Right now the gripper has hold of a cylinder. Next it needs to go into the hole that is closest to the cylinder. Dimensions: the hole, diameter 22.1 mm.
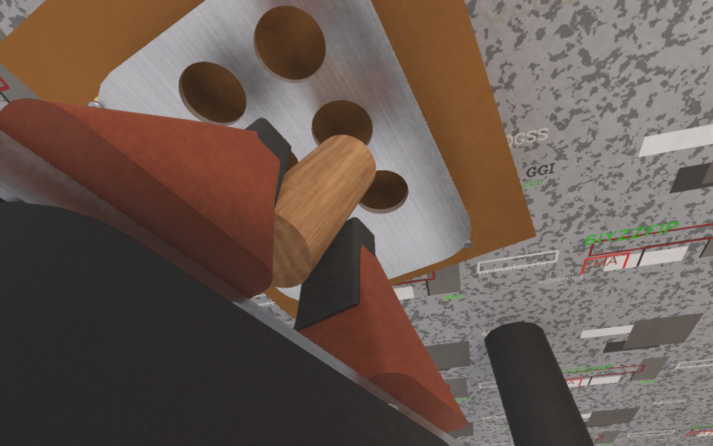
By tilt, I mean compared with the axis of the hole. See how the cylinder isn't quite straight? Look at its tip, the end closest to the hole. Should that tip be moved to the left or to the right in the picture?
Left
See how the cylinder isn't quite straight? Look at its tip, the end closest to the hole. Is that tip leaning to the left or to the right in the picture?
Right
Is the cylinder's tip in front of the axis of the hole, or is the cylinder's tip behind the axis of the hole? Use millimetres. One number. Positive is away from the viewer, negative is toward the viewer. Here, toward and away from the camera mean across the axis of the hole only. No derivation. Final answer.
4.3
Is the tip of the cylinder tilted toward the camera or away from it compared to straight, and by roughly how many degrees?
Away from the camera, 8°
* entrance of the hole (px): [342, 130]
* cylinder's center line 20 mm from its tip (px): [321, 191]
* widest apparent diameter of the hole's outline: 62 px
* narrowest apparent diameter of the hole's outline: 57 px
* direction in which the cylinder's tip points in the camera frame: [0.32, -0.50, 0.81]
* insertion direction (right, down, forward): [0.00, -0.65, 0.76]
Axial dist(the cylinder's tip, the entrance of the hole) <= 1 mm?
no
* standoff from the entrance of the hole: 16.8 mm
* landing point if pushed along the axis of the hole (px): [346, 141]
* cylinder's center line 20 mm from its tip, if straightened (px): [343, 202]
